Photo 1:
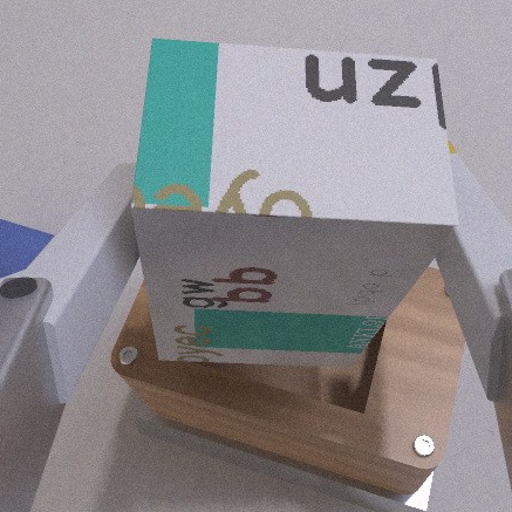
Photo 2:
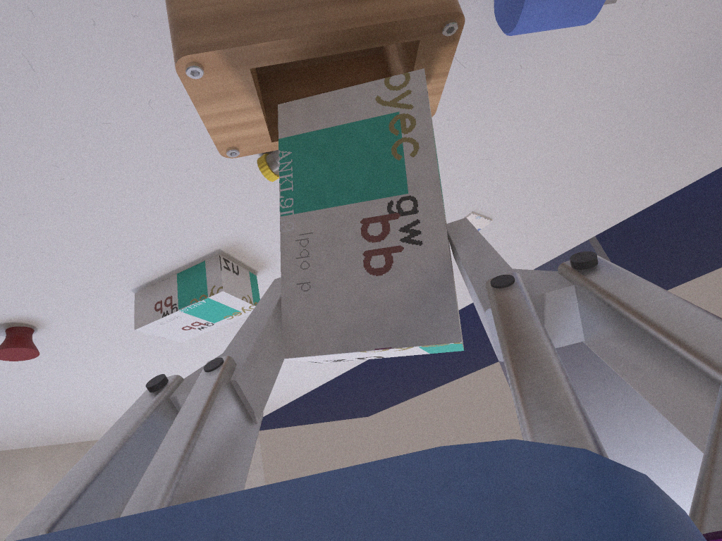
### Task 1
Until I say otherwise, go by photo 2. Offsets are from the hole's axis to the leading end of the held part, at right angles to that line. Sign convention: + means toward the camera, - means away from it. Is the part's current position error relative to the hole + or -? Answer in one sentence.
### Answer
The error is +.

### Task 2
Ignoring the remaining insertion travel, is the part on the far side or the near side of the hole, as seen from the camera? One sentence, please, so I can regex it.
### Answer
It is on the near side.

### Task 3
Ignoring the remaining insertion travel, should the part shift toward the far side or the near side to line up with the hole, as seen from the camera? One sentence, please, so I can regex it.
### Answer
It should shift toward the far side.

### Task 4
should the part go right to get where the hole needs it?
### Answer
no

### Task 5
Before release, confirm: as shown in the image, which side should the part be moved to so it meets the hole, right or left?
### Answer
Left

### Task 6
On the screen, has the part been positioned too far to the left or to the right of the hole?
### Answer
It has been positioned too far to the right.

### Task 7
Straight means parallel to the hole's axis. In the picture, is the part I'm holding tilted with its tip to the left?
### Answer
No

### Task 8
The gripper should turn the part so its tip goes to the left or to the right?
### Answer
So the tip goes to the left.

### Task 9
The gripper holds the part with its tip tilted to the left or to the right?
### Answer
The tip is tilted to the right.

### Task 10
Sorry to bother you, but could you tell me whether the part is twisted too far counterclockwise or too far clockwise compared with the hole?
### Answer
Counterclockwise

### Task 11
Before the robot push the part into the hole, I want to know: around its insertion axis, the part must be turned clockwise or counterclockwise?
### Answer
Clockwise
